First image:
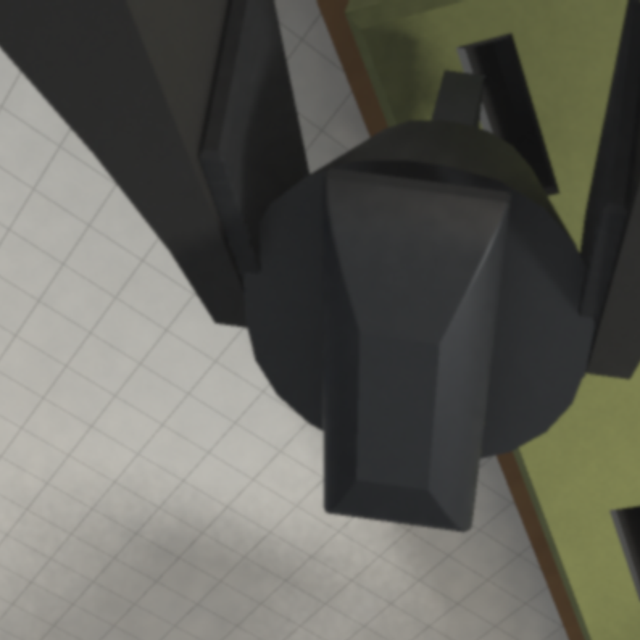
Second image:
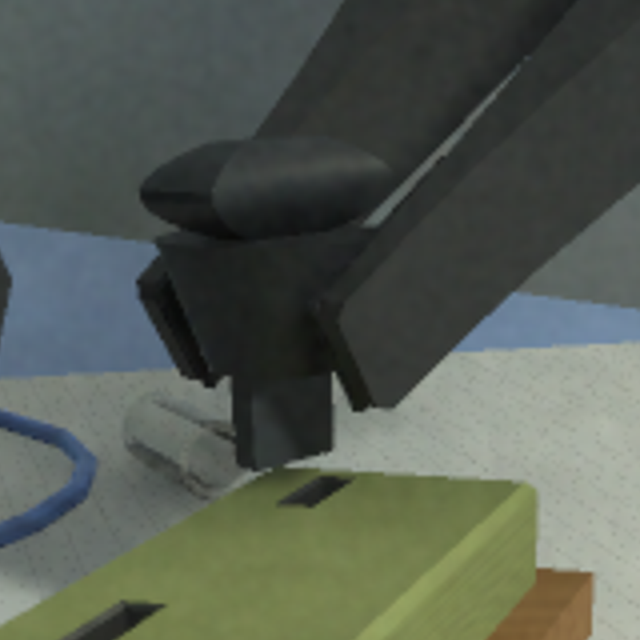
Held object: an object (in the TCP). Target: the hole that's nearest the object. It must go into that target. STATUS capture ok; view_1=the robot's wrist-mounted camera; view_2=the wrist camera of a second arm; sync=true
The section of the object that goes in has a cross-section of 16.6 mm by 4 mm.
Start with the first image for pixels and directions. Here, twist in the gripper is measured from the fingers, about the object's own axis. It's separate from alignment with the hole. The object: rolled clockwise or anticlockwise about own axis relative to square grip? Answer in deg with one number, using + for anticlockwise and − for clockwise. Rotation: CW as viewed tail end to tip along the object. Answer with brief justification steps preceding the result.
Across its tip, its midline runs from (441, 141) to (477, 146)
Square in the fingers, that would run from (441, 141) to (477, 146)
So it's rolled about 0°
So: 0

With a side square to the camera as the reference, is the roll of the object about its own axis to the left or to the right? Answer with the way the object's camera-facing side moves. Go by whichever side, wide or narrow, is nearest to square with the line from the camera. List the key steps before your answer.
Across its tip, its midline runs from (441, 141) to (477, 146)
Square to the camera, that would run from (441, 139) to (476, 148)
So it's rolled about 8° to the left
So: Left

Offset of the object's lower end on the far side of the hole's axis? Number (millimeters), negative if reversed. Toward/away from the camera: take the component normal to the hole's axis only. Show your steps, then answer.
The first image: tip at (459, 144), hole at (510, 123)
The second image: tip at (286, 459), hole at (316, 491)
Let g be the gap along the axis, d the offset away from the first image's camera, and s the offset to the right in the first image
s ≈ -4.8 mm
In the first image it looks 3.0 mm out along the axis: 0.48 g + 0.88 d + 0.03 s = 3.0
In the second image it looks 4.6 mm out along the axis: 0.97 g - 0.15 d - 0.18 s = 4.6
Solving: g = 4.1 mm, d = 1.4 mm
So: 1.4

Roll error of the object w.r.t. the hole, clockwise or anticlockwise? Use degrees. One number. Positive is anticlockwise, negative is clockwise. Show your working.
Across its tip, its midline runs from (441, 141) to (477, 146)
Matched to the hole, that would run from (442, 148) to (476, 140)
So it's rolled about 23° clockwise
So: -23

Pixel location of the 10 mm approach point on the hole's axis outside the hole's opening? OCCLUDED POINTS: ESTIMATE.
(501, 172)

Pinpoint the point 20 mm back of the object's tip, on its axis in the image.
(433, 253)

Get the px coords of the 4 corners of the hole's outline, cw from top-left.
(464, 52), (507, 40), (552, 189), (512, 198)

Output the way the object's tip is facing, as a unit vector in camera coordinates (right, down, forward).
[0.11, -0.73, 0.67]

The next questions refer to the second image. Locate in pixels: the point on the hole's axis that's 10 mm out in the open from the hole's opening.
(313, 421)

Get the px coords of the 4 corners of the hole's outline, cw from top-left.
(279, 503), (321, 477), (350, 478), (310, 506)

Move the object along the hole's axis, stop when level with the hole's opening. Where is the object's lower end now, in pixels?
(287, 487)

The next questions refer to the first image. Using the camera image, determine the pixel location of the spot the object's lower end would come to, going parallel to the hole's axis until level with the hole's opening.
(463, 125)
